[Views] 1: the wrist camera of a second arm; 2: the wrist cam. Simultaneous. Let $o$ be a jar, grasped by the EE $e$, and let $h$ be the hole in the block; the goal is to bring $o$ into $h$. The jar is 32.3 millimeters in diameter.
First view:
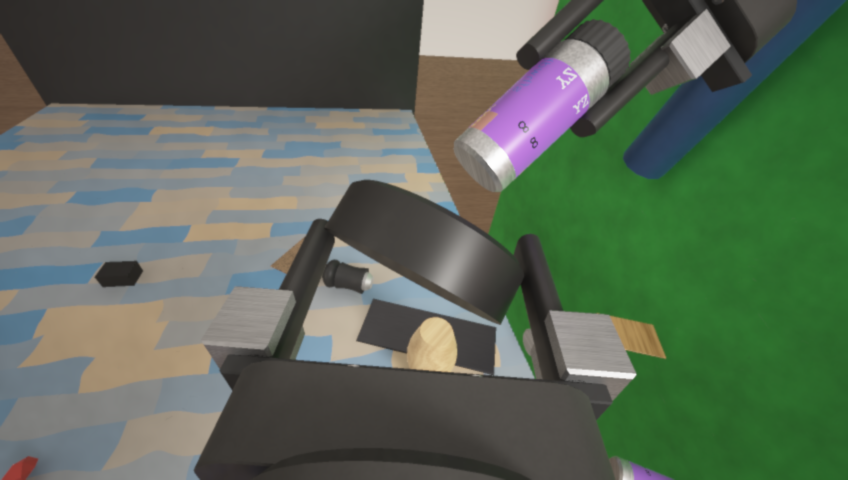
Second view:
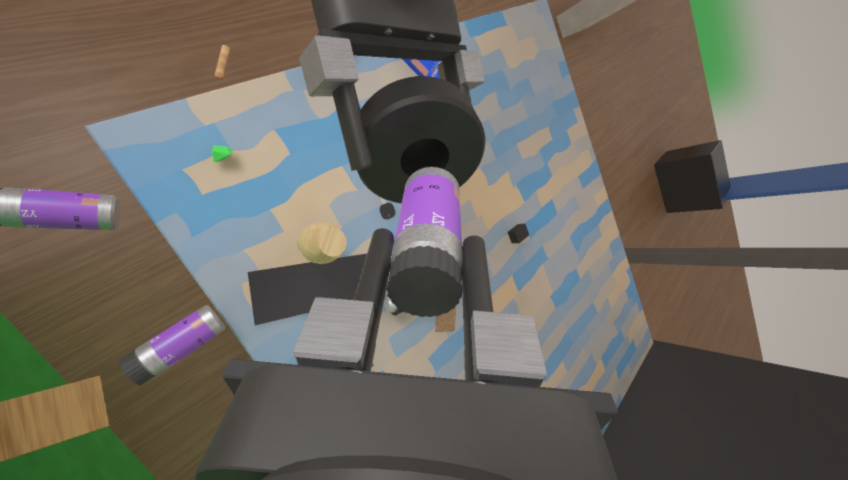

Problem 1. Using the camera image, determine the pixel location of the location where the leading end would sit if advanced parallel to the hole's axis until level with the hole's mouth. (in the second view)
x=421, y=154
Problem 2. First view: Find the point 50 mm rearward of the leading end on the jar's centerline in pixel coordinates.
x=551, y=96
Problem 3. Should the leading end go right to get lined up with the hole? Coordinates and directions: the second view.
Yes
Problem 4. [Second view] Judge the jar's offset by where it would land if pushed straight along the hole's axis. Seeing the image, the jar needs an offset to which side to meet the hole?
The right
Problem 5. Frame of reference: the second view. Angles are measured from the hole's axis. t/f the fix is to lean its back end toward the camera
false
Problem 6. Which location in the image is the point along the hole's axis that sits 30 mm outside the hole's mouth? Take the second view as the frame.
x=435, y=190
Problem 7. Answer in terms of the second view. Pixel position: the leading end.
x=432, y=190
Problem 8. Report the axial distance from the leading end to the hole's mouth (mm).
33.7 mm
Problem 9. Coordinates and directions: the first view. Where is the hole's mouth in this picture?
x=432, y=228
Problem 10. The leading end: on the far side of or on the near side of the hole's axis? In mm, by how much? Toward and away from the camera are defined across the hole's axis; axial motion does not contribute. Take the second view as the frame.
Near side, 4.9 mm
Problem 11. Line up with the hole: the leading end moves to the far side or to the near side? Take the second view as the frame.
Far side
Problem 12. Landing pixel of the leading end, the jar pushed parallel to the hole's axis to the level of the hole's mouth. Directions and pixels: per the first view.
x=441, y=231
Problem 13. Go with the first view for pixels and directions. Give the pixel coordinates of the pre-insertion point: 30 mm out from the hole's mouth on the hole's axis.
x=462, y=174
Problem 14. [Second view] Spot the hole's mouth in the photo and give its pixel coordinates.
x=425, y=159
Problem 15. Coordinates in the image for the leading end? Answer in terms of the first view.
x=474, y=169
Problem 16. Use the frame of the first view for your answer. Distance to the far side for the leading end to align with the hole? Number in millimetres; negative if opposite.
3.4
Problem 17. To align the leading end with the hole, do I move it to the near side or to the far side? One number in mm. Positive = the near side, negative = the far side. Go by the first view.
-3.4
